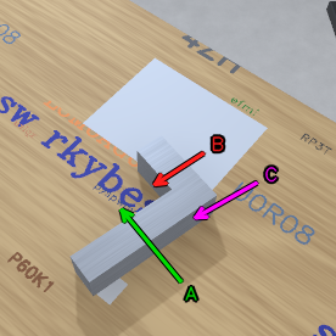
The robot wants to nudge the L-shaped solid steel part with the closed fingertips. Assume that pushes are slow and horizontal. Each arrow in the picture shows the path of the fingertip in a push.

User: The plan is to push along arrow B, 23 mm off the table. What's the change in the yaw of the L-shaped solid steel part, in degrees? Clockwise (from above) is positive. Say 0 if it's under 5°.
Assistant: -14
